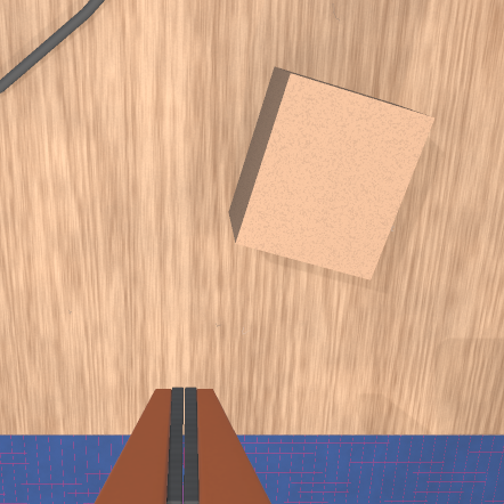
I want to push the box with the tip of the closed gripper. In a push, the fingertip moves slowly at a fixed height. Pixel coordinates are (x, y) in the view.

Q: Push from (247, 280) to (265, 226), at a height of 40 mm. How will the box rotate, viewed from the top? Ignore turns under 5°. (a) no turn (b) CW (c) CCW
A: b
